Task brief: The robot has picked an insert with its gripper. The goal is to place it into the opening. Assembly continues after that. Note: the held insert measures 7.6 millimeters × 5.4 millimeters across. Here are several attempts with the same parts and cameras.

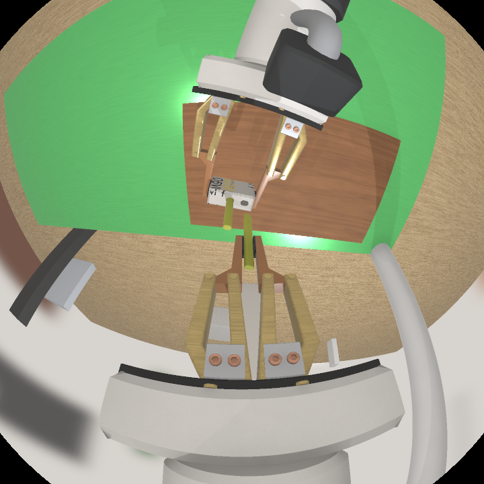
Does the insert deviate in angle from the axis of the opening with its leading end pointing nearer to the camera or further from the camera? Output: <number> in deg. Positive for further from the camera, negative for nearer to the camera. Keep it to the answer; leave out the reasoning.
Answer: -1

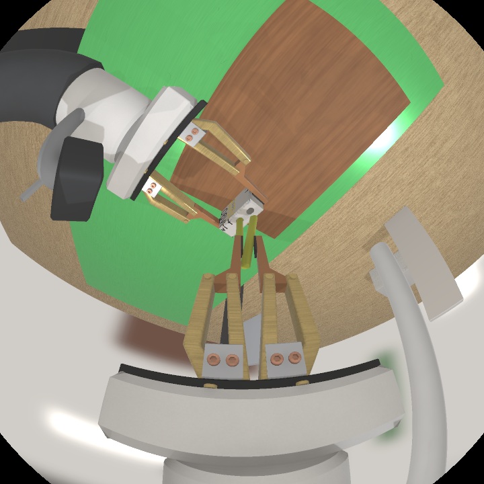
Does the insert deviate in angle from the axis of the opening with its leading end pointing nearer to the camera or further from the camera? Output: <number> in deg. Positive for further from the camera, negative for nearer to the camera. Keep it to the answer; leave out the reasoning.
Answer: 2

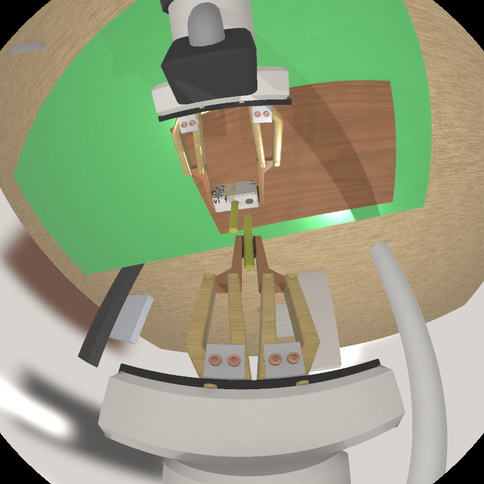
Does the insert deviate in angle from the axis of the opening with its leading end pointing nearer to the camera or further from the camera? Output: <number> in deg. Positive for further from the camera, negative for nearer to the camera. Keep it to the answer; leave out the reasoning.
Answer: 0
